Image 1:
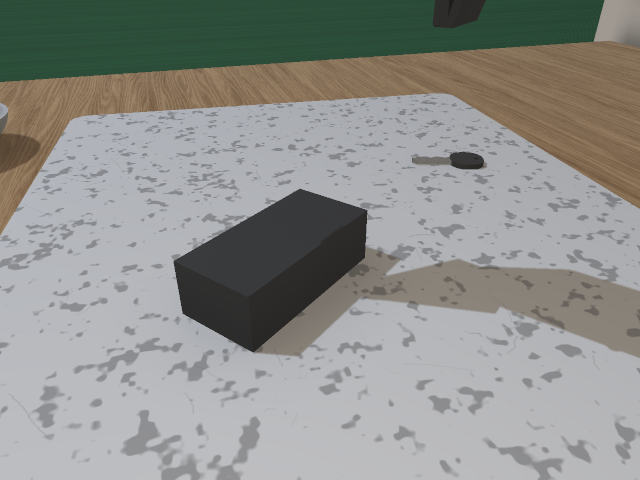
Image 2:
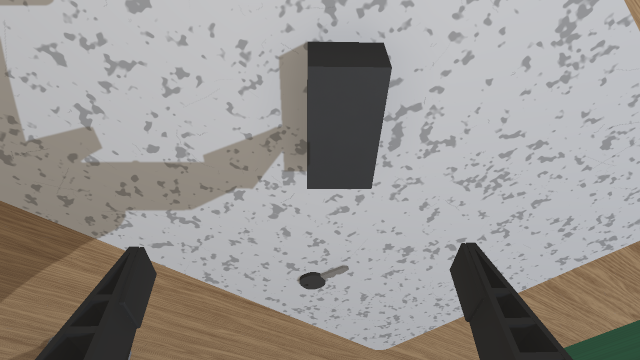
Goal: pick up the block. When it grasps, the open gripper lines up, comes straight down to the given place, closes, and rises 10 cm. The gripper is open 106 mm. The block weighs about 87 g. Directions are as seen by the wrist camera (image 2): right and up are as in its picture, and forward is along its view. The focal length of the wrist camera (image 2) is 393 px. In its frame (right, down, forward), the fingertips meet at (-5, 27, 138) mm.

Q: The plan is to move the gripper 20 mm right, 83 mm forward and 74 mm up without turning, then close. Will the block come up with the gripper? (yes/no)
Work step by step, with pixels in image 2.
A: Open fingertips: (251, 95) and (440, 96)
Their height above the table: 13 mm
Way in: clear.
The fingers overlap it by 14 mm from their tips.
Width at the pads: 40 mm
Once gripped, the pads press on it head-on.
Weight: about 87 g
Center of mass: (342, 121), 17 mm horizontally from the middle of where it's gripped
The pads can hold that.
Answer: yes
